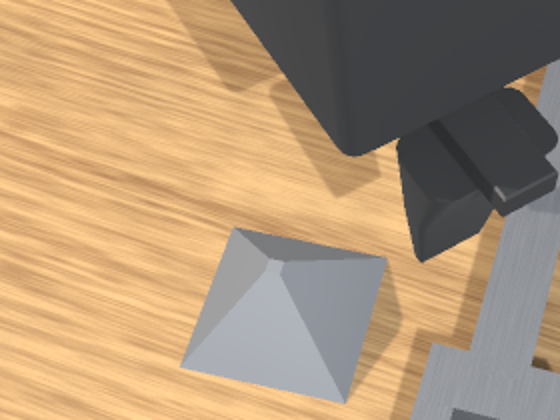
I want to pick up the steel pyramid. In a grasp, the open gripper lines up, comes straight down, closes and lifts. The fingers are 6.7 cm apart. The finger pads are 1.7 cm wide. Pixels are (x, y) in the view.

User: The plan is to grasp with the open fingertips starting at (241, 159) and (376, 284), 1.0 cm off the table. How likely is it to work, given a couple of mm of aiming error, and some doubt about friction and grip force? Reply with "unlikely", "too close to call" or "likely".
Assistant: unlikely
